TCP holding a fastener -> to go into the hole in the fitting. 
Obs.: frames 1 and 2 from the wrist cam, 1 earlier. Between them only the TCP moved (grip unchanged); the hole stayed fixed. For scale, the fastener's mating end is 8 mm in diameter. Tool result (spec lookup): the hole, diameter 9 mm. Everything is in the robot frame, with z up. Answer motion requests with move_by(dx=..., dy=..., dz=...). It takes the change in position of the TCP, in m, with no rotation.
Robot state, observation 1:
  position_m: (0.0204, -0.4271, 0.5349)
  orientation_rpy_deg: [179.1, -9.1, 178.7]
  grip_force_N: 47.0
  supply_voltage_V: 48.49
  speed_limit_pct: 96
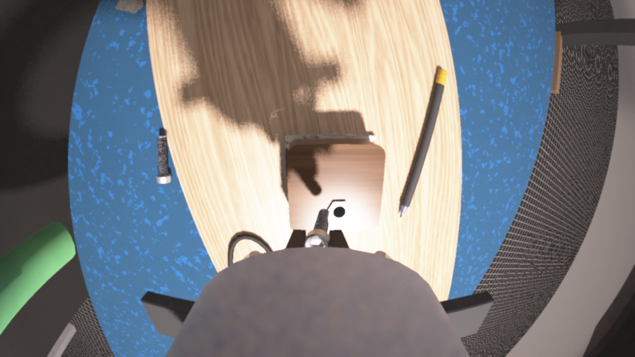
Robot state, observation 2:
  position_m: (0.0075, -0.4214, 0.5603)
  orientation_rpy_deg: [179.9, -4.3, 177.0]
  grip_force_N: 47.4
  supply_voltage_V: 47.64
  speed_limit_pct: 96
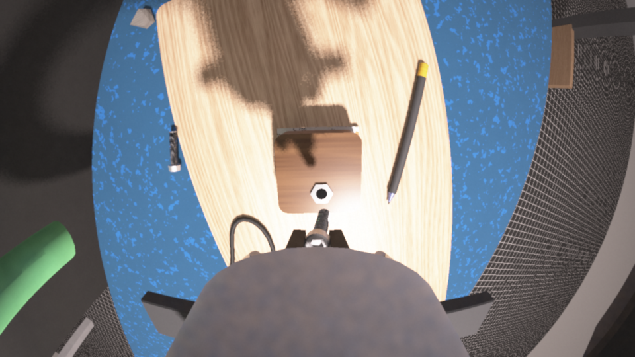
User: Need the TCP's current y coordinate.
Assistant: -0.4214
